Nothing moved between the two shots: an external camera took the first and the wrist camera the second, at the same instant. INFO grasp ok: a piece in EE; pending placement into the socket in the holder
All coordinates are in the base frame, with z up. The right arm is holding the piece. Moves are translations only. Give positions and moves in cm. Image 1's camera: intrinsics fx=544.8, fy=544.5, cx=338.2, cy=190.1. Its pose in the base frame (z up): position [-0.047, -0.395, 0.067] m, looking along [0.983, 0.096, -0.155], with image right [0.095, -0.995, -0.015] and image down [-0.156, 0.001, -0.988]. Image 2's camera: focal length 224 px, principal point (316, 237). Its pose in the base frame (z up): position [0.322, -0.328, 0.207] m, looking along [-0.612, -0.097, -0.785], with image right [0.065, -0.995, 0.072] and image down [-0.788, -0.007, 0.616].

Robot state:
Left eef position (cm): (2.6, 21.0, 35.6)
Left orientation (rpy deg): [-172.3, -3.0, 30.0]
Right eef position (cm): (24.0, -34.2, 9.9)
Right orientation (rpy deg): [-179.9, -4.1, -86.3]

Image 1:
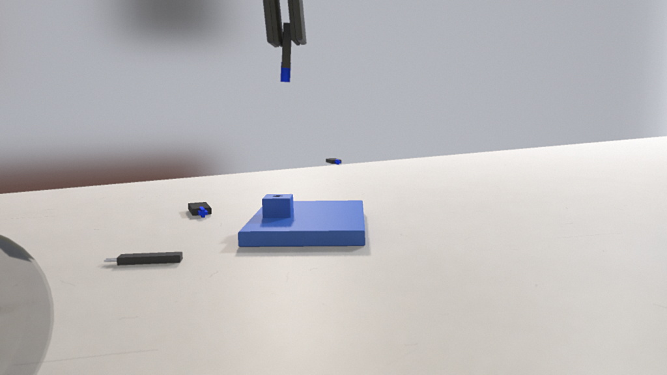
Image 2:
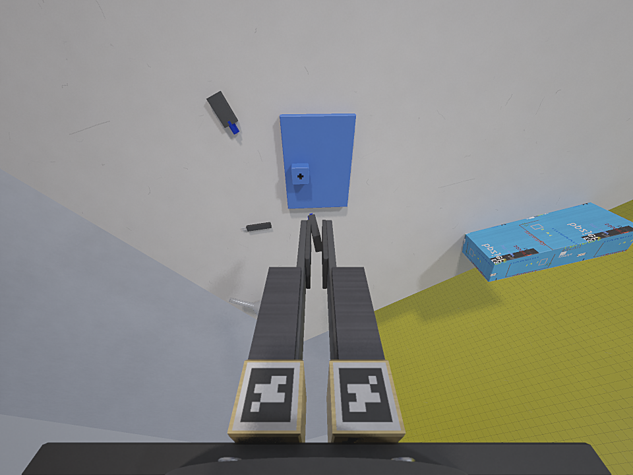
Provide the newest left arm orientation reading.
[-172.3, -3.0, 30.0]
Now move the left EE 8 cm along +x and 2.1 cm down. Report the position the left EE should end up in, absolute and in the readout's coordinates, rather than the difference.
(10.6, 21.0, 33.5)
